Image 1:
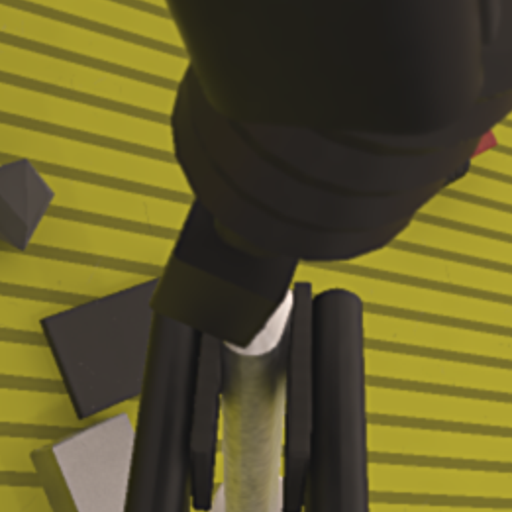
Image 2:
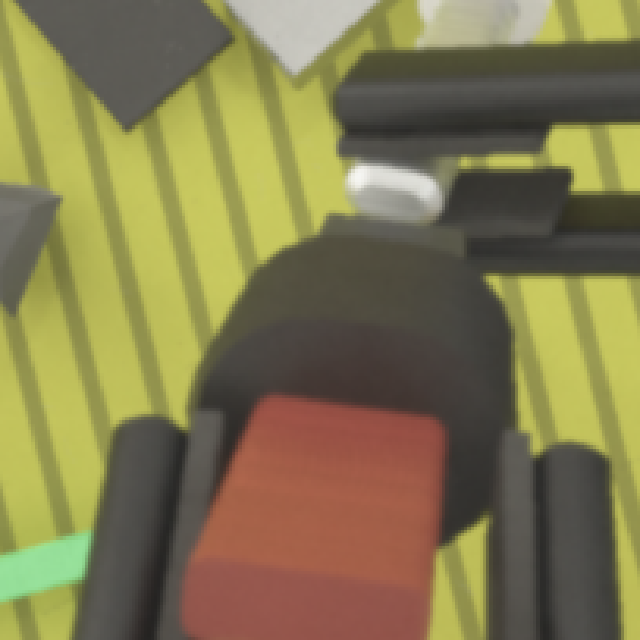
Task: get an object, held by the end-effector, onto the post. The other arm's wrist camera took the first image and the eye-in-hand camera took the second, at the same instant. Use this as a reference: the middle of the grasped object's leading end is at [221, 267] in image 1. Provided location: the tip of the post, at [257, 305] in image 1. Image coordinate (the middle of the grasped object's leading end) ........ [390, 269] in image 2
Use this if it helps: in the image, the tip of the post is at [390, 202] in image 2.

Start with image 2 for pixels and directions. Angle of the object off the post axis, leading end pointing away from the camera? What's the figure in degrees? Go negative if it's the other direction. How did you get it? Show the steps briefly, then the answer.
Leading end at [390, 269]
50 mm back along its center line: [352, 424]
If it were straight, that would be at [259, 573]
The difference has a component of 150.1 px closer to the camera
At about 9.1 px/mm, that's 150.1 / 9.1 = 16.5 mm
Its tail end leans asin(16.5 / 50) = 19° that way, so its leading end points farther from the camera
Final answer: 19
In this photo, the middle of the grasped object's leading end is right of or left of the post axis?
Right
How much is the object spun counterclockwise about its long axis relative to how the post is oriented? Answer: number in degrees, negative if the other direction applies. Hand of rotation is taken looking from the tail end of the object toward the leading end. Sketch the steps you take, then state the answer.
Across its leading end, its midline runs from [320, 260] to [461, 279]
Matched to the post, that would run from [320, 260] to [461, 279]
So it's rolled about 0°
Final answer: 0
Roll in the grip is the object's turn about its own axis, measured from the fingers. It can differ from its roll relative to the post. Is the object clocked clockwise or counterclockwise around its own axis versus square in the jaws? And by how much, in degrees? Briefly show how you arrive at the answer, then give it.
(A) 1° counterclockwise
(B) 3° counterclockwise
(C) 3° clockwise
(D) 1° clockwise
Across its leading end, its midline runs from [320, 260] to [461, 279]
Square in the fingers, that would run from [319, 264] to [462, 275]
So it's rolled about 3° clockwise
Final answer: C
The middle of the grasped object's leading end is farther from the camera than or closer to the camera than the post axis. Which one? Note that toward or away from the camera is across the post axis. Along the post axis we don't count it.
Farther
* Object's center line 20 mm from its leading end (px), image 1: [277, 173]
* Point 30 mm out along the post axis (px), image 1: [262, 107]
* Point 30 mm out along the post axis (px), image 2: [322, 350]
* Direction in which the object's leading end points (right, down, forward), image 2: [0.09, -0.31, 0.95]
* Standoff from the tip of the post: 8.4 mm
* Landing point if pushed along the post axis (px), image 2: [407, 231]
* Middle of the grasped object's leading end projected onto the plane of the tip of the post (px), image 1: [222, 313]
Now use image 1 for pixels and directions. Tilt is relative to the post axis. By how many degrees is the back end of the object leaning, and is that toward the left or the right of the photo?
15°, toward the right.
